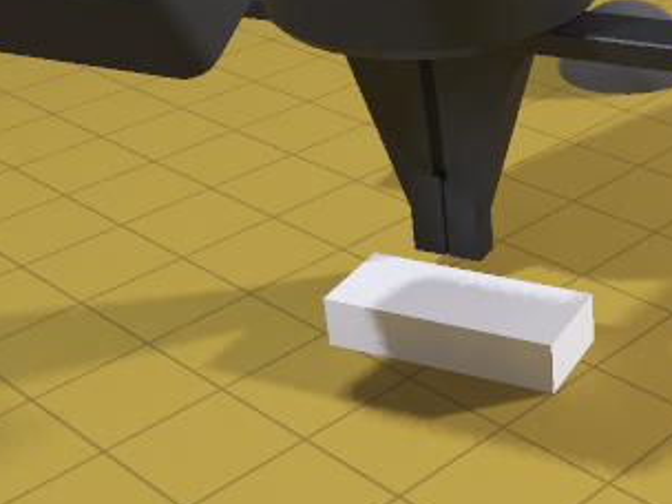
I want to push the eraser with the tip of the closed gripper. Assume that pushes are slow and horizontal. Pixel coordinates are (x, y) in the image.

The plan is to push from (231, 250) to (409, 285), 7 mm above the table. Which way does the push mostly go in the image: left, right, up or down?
right

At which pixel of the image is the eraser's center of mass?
(459, 319)

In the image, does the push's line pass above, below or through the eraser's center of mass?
Above it

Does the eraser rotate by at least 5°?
Yes.
